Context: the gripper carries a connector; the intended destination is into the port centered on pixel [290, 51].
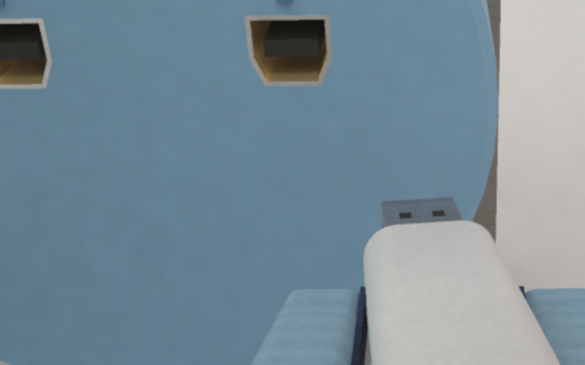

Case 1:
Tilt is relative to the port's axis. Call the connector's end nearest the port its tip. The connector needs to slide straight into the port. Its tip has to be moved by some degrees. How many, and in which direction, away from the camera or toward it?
18.0 degrees, toward the camera.
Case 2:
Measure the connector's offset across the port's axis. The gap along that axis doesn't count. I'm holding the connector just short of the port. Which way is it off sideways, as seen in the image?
Right.
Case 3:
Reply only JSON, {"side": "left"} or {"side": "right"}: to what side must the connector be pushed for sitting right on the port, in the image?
{"side": "left"}
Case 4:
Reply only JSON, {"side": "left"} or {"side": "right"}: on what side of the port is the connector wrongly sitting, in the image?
{"side": "right"}
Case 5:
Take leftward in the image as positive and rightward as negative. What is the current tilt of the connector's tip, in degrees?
3.7°
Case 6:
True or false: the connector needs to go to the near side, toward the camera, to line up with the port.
True
